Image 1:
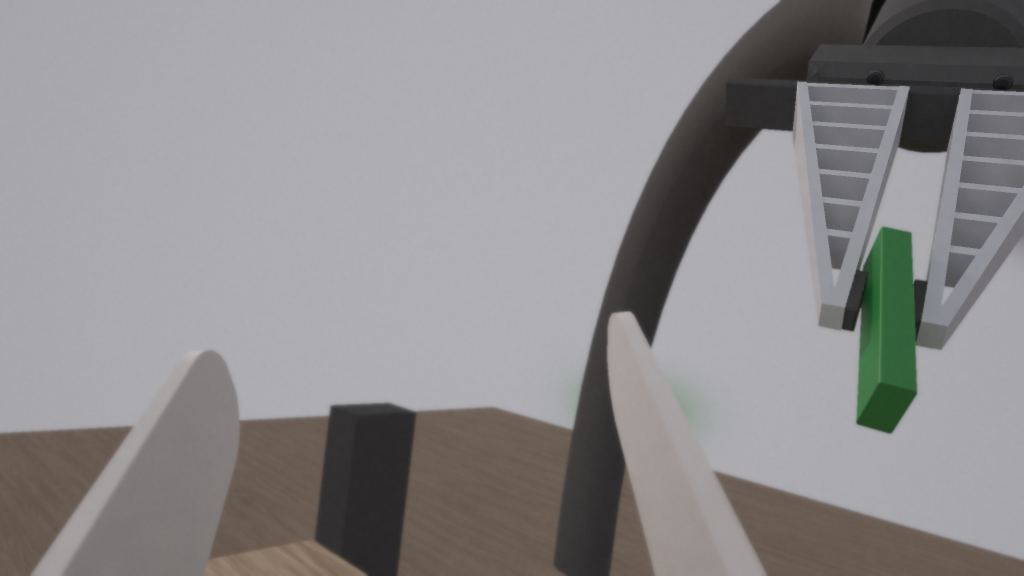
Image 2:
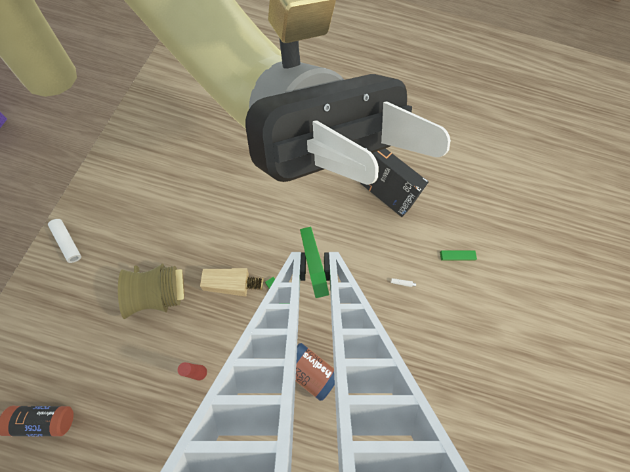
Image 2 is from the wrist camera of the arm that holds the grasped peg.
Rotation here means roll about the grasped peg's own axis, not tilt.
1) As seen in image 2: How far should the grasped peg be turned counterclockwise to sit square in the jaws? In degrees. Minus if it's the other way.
-11
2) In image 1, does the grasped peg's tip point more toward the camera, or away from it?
toward
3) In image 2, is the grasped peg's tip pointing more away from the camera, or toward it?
away
